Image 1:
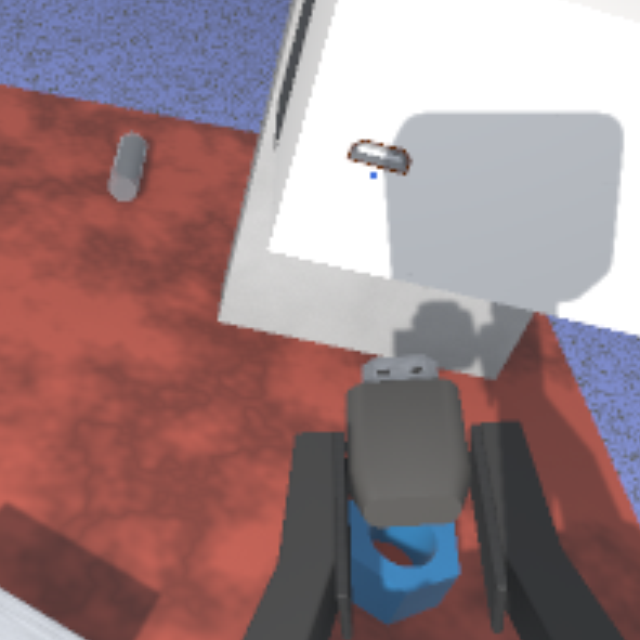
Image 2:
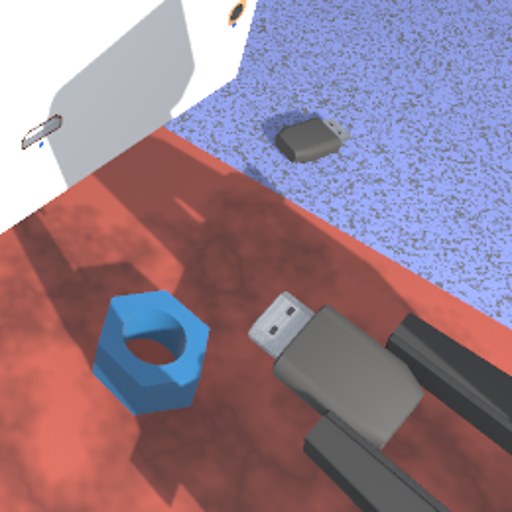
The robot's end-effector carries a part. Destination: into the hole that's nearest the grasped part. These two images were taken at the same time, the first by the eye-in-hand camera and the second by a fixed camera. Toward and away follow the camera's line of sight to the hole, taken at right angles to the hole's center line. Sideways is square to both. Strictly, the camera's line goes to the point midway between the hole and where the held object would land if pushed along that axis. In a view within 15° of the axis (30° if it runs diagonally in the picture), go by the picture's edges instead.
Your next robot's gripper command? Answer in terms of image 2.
Twist the part 20° clockwise, as seen from its tail end. Then slide it straight in.
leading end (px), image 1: (399, 364)
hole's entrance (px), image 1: (380, 155)
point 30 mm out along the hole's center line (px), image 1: (386, 223)
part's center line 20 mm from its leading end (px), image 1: (406, 442)
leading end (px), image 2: (266, 311)
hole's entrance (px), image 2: (41, 130)
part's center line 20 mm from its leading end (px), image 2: (340, 371)
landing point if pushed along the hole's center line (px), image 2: (41, 130)
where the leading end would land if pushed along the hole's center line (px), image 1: (380, 154)
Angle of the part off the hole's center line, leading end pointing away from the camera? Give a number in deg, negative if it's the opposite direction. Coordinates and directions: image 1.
0
